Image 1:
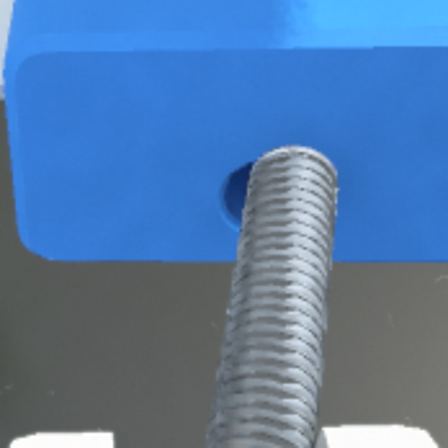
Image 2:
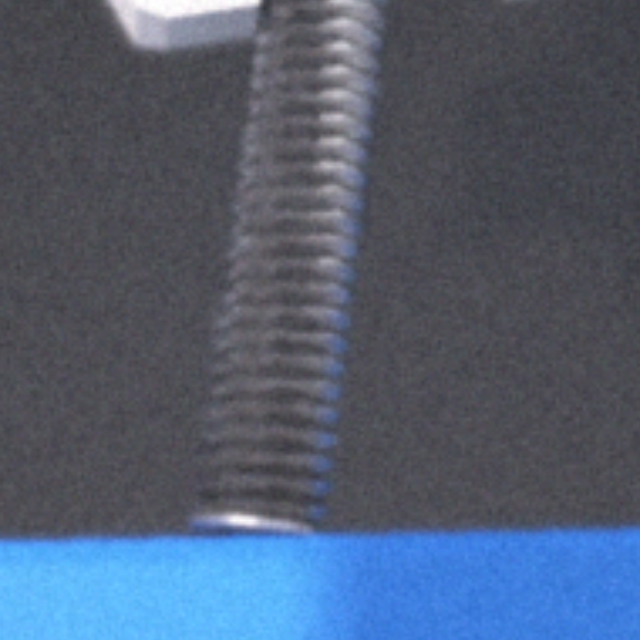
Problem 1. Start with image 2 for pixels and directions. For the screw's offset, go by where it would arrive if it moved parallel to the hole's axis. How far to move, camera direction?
3.5 mm away from the camera.

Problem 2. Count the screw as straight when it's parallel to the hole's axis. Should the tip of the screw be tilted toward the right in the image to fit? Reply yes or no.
yes

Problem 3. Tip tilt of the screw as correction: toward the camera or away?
As correction, the tip should be tilted 3° away from the camera.

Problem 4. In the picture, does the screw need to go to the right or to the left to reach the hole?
It needs to go to the right.

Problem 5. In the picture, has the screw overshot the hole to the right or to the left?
It has overshot to the left.

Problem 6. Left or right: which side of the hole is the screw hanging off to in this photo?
left
